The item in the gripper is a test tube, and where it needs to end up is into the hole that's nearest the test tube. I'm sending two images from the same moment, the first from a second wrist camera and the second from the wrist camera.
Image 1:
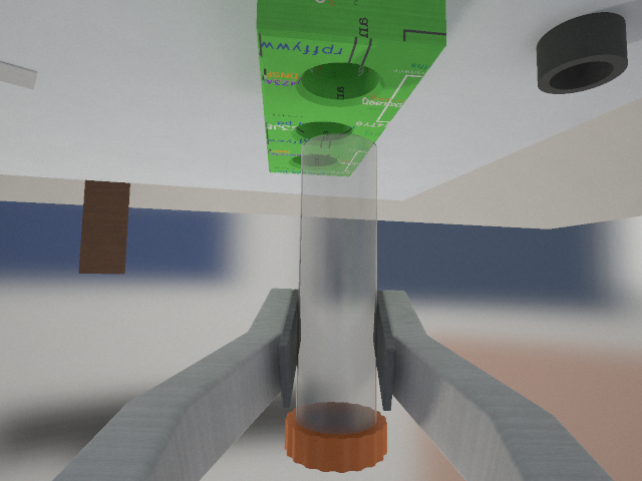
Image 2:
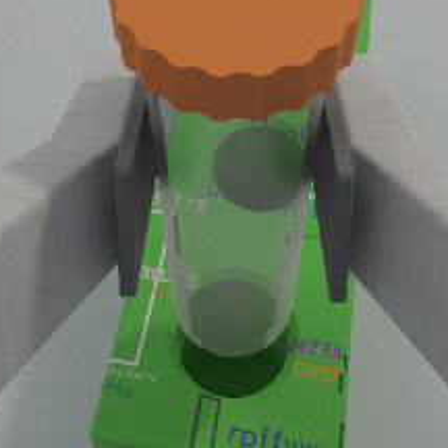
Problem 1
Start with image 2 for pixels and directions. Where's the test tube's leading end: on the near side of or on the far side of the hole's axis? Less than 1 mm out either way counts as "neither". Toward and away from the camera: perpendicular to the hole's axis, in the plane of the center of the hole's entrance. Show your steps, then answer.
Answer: Image 2: tip at [232, 294], hole at [232, 332]
Image 1: tip at [339, 146], hole at [339, 87]
Let g be the gap along the axis, d the offset away from image 2's camera, and s the offset to the right in image 2
s ≈ -0.1 mm
In image 2 it looks 7.3 mm out along the axis: 0.35 g + 0.94 d = 7.3
In image 1 it looks 18.5 mm out along the axis: 0.89 g + 0.46 d = 18.5
Solving: g = 20.8 mm, d = 0.0 mm
Answer: neither
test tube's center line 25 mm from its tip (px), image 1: [338, 218]
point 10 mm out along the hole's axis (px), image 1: [339, 115]
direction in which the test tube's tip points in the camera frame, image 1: [0.02, -1.00, 0.09]
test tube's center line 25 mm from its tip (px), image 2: [233, 240]
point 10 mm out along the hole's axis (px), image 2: [232, 314]
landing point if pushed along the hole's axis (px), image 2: [232, 331]
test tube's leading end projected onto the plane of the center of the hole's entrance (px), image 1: [340, 87]

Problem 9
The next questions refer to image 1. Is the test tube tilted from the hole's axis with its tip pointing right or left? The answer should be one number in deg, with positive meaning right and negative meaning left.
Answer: 0
